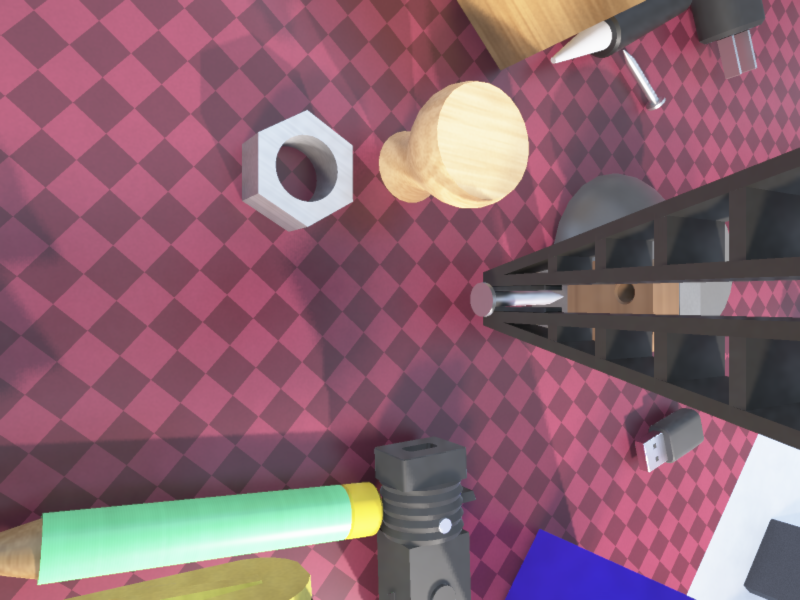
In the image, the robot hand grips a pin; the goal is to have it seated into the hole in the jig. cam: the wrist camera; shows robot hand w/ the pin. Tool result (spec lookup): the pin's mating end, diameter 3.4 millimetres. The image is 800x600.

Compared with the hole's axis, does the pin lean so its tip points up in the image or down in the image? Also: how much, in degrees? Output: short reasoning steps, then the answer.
Tip at (562, 296)
20 mm back along its center line: (502, 298)
If it were straight, that would be at (499, 296)
The difference has a component of 1.9 px down in the image
At about 4.38 px/mm, that's 1.9 / 4.38 = 0.4 mm
Its tail end leans asin(0.4 / 20) = 1° that way, so its tip points up in the image
Answer: Up, 1°
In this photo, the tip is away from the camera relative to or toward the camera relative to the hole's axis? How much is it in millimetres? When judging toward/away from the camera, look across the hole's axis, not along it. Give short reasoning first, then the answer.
Tip at (562, 296), hole at (624, 292)
Gap along the axis ≈ 26.9 mm
Pushed straight in, it lands at (634, 295)
Its miss has a component of 9.4 px toward the camera
Scale that way ≈ 3.11 px/mm
Offset = 9.4 / 3.11 = 3.0 mm
Answer: Toward, 3.0 mm
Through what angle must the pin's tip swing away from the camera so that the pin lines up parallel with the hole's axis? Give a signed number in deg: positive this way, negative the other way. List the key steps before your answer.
If it were straight, the pin would be seen about 44° from end-on
It's seen about 42° from end-on
Its tail end leans 44 - 42 = 2° toward the camera, so its tip points away from the camera
Answer: -2
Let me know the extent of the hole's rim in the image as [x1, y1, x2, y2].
[616, 282, 633, 302]
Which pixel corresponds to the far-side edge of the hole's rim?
(616, 292)
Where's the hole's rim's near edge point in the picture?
(633, 292)
